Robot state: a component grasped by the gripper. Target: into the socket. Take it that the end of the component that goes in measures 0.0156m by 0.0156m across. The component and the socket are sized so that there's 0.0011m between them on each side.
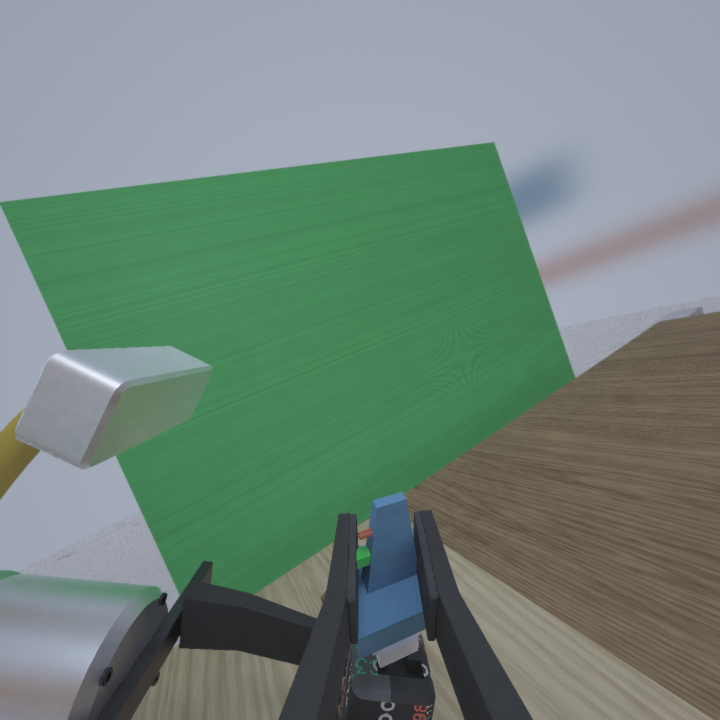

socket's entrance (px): (398, 654)
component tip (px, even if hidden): (390, 638)
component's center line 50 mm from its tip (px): (390, 546)
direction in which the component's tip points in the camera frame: [0.03, 0.93, 0.37]
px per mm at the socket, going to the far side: 2.2
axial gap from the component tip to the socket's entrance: 7 mm
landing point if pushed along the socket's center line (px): (388, 655)

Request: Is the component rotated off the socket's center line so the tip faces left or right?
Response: right

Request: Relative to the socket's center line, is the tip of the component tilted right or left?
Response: right

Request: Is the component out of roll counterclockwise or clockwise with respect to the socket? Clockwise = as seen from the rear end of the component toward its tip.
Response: counterclockwise

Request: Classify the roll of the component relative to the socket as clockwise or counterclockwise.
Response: counterclockwise

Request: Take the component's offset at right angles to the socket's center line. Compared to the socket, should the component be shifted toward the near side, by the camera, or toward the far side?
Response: Toward the far side, 2 mm.

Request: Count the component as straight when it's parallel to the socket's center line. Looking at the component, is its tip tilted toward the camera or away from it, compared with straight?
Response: away
